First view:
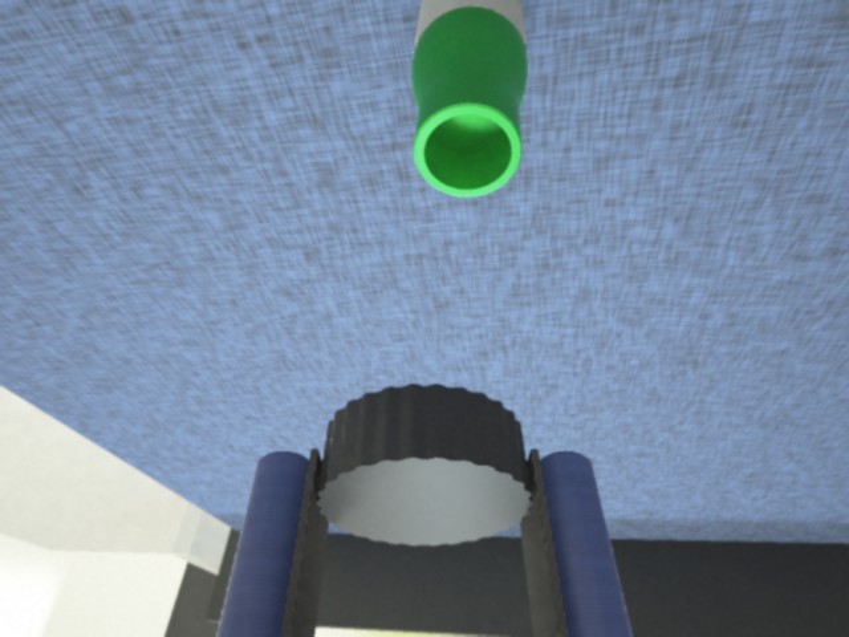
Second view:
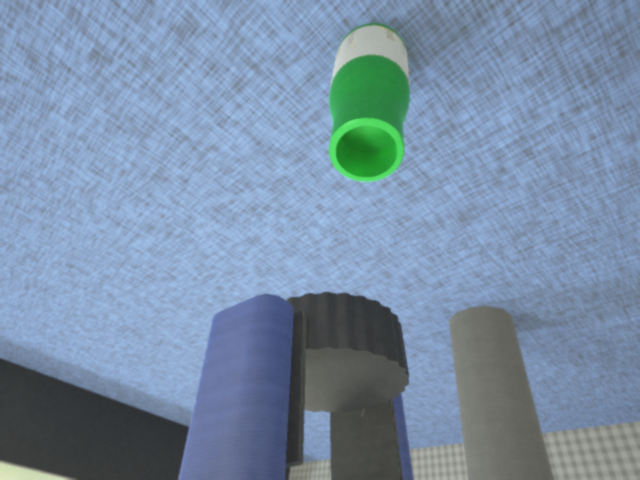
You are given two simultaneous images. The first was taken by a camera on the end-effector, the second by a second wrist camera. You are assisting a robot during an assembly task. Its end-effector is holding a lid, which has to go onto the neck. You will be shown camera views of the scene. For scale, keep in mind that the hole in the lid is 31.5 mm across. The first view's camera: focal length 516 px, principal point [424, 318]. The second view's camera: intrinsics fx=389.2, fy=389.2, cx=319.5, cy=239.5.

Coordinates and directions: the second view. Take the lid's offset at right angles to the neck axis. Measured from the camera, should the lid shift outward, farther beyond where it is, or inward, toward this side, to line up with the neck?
Outward
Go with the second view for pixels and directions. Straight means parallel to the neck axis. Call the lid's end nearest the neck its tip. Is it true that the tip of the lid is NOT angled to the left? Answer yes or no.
no
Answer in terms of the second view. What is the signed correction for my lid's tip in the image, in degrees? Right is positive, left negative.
6°
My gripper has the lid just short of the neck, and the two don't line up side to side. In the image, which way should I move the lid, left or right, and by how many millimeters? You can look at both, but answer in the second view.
Right, 7.0 mm
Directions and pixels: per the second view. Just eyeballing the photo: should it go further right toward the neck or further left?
It should go further right.
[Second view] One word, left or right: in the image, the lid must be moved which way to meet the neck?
right
